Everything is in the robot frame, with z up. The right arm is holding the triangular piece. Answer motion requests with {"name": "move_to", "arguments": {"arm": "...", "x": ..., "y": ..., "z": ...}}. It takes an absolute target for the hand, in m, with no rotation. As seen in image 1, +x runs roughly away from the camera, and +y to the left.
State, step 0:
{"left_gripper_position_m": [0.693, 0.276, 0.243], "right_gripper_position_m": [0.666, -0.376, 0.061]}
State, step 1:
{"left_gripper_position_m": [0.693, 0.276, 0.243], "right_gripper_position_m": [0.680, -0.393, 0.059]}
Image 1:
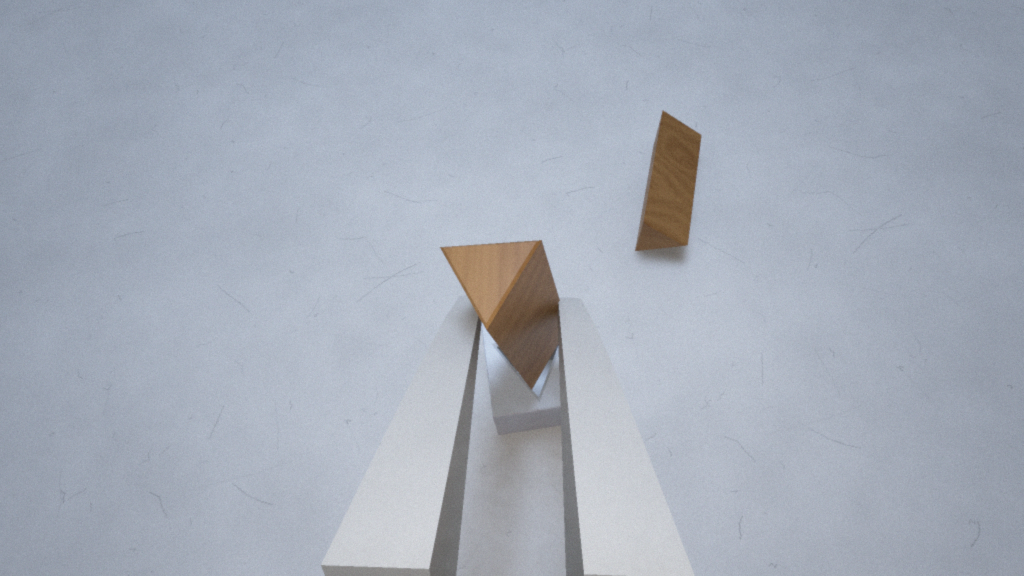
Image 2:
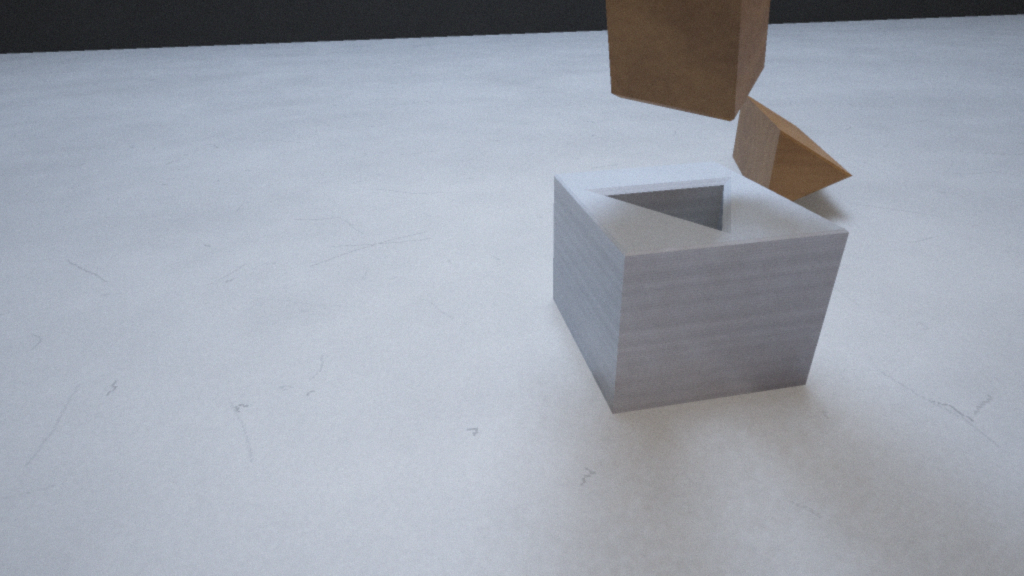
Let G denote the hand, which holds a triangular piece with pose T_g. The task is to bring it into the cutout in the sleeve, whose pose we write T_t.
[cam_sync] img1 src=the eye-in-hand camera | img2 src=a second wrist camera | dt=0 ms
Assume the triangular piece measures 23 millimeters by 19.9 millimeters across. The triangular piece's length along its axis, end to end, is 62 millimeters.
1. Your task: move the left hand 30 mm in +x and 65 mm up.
{"name": "move_to", "arguments": {"arm": "left", "x": 0.723, "y": 0.276, "z": 0.308}}

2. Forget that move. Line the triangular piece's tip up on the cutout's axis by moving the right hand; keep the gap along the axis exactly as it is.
{"name": "move_to", "arguments": {"arm": "right", "x": 0.683, "y": -0.393, "z": 0.059}}
